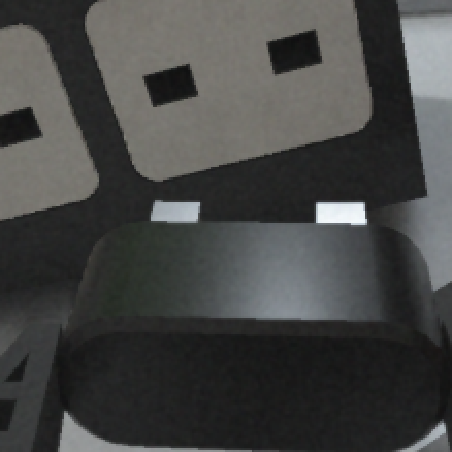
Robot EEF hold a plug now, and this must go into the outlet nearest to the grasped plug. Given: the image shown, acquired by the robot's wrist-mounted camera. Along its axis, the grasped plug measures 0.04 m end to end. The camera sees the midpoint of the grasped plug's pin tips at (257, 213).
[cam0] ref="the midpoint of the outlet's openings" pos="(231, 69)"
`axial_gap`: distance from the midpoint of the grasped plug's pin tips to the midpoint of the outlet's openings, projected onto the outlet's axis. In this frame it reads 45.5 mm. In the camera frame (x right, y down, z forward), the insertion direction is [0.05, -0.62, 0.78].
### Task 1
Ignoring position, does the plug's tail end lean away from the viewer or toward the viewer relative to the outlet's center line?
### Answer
toward
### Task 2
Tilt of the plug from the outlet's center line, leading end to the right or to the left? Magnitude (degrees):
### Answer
right, 3°
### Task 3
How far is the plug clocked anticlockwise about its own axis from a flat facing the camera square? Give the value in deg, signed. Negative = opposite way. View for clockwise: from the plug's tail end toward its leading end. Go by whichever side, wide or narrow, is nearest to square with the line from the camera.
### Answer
2
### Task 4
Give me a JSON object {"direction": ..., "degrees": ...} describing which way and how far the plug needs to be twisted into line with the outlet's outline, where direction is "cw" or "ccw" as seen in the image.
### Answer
{"direction": "ccw", "degrees": 14}
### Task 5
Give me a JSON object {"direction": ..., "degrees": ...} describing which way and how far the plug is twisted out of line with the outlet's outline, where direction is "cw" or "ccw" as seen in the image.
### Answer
{"direction": "cw", "degrees": 14}
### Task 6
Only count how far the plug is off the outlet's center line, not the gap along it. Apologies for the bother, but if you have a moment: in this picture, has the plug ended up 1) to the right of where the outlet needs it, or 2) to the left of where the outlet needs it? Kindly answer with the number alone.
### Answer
1
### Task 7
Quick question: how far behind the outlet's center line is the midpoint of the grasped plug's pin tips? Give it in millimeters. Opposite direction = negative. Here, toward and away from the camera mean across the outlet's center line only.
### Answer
1.6
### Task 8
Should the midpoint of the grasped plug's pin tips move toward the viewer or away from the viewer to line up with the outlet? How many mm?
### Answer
toward, 1.6 mm
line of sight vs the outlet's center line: 23°
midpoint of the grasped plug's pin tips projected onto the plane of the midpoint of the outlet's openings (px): (248, 76)
